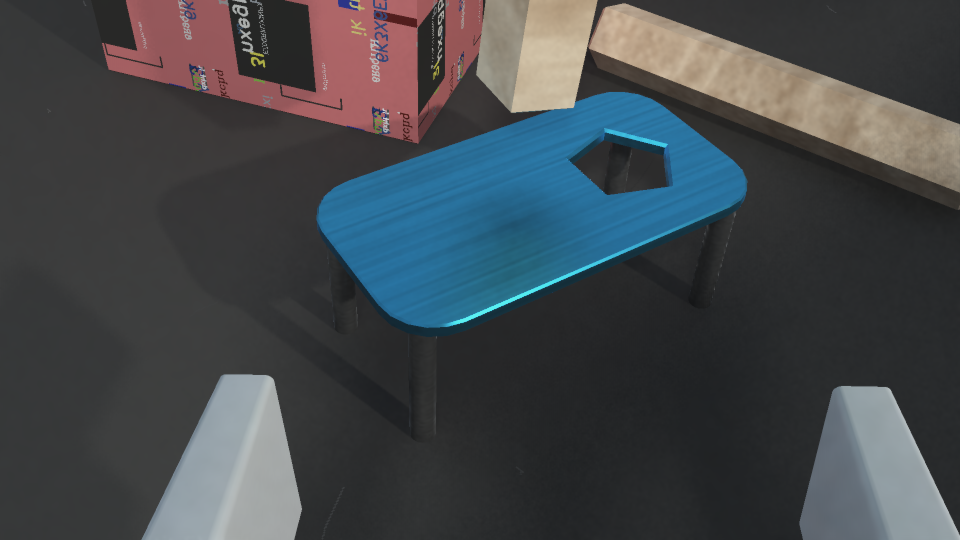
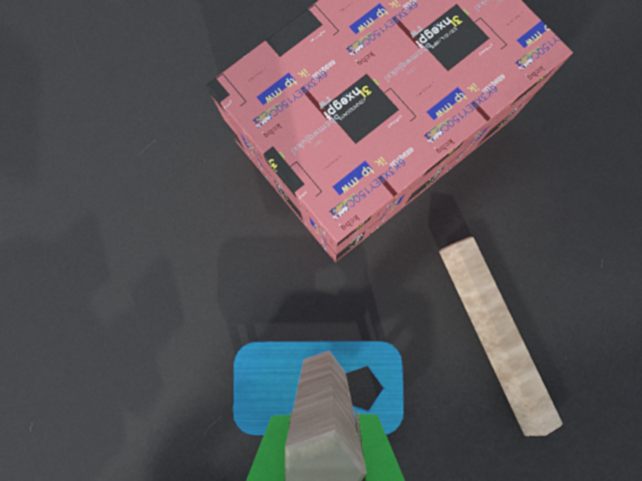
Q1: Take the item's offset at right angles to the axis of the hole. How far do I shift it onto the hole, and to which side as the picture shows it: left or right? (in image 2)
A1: 18 mm to the right

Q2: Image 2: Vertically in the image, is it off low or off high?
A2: High

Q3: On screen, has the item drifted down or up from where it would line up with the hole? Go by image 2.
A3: Up

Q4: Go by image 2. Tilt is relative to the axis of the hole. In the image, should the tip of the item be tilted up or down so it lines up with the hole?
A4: down
